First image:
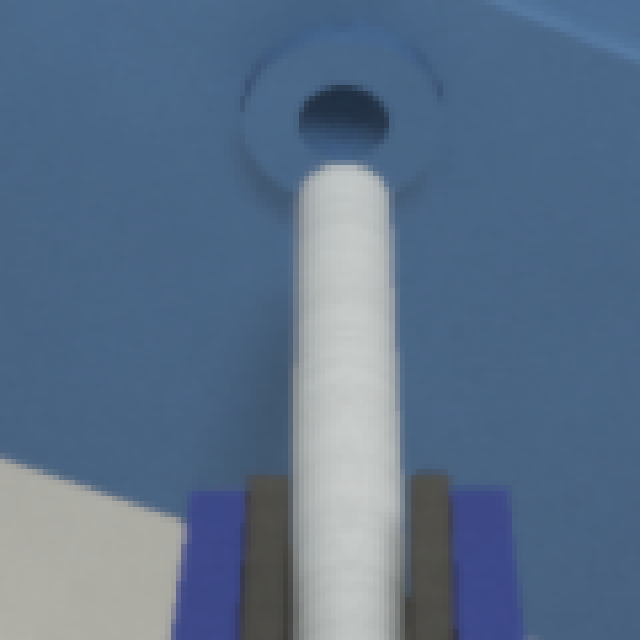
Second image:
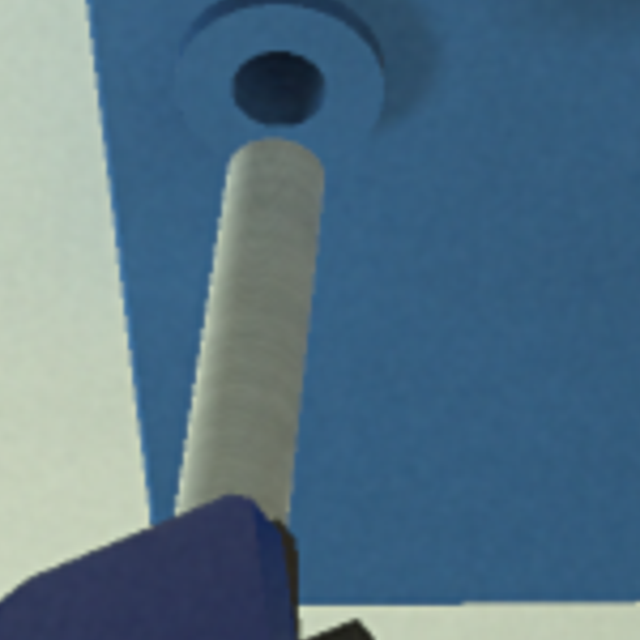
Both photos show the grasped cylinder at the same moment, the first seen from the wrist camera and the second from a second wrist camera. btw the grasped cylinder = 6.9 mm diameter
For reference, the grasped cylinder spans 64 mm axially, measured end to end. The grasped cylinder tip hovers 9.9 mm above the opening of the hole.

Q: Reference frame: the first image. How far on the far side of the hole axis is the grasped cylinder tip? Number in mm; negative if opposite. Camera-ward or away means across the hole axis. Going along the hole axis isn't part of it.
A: 0
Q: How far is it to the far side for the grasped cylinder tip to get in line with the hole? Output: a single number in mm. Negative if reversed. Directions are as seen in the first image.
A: 0
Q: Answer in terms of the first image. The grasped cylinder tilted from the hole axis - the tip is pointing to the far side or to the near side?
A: Far side
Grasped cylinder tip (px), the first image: [343, 203]
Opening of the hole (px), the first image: [343, 123]
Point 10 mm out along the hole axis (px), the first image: [343, 204]
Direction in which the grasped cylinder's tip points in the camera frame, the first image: [-0.01, -0.42, 0.91]
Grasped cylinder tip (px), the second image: [276, 175]
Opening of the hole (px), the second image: [279, 89]
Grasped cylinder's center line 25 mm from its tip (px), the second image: [241, 440]
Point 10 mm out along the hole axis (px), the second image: [275, 177]
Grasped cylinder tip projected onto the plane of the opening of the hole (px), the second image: [280, 88]
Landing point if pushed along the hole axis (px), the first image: [343, 123]
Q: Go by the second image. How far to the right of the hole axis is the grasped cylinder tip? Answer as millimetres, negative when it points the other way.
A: 0
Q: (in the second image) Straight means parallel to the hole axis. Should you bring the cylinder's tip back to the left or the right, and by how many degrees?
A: The left, 3°
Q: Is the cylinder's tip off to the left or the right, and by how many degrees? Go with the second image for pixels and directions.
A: The right, 3°
